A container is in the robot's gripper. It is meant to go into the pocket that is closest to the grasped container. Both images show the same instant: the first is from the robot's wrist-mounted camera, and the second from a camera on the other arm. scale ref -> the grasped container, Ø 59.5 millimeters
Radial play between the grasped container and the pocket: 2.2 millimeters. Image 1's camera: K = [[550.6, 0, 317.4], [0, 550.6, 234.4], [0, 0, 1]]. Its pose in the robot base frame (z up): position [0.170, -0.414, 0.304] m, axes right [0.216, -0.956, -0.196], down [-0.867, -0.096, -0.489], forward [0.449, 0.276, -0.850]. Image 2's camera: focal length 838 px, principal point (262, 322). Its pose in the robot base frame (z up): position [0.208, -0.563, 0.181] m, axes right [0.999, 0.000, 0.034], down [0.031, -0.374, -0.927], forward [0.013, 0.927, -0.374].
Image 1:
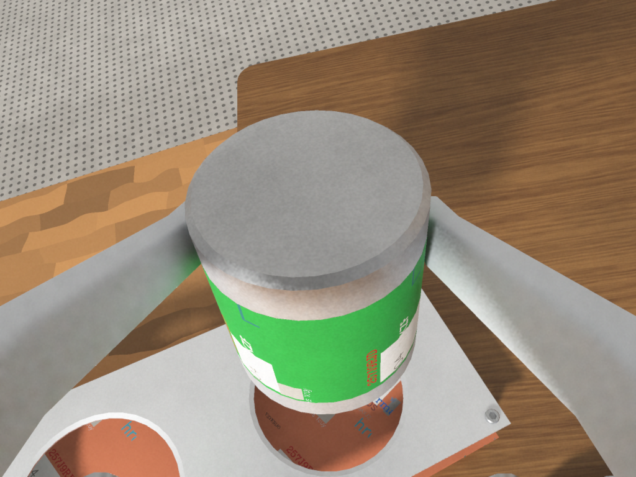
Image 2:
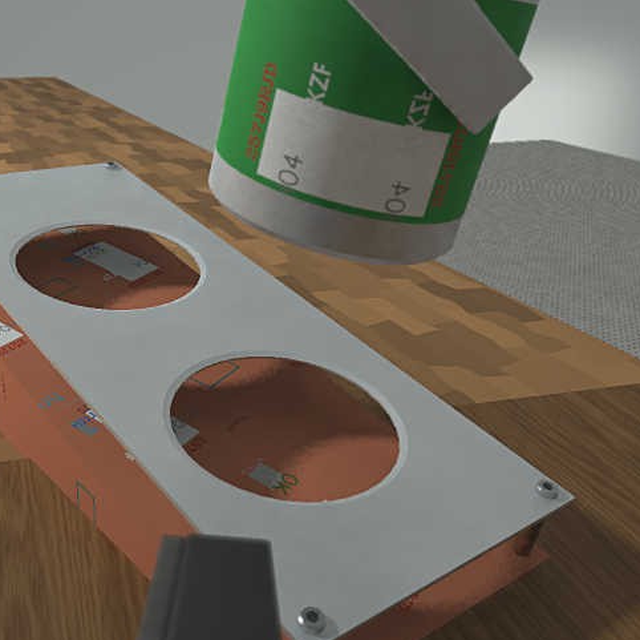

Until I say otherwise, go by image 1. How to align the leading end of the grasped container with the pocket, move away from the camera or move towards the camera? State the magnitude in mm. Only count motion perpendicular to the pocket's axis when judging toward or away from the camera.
Towards, 0.2 mm
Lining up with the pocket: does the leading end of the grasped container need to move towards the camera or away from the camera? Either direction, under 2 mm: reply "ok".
ok
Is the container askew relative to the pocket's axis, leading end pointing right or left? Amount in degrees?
Right, 3°
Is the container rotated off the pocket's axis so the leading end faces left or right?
Right
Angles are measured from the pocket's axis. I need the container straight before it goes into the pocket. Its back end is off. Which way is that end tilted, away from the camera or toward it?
Away from the camera.
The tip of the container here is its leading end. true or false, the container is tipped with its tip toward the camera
true
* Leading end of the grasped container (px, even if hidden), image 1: (326, 330)
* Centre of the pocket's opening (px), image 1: (328, 391)
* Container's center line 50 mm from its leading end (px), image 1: (312, 235)
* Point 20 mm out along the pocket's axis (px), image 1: (327, 374)
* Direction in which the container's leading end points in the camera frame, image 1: [0.08, 0.64, 0.76]
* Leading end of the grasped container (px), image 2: (329, 215)
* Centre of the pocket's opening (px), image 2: (286, 418)
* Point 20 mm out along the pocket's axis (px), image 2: (298, 358)
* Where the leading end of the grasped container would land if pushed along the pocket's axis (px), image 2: (287, 418)
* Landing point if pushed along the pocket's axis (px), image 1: (328, 390)
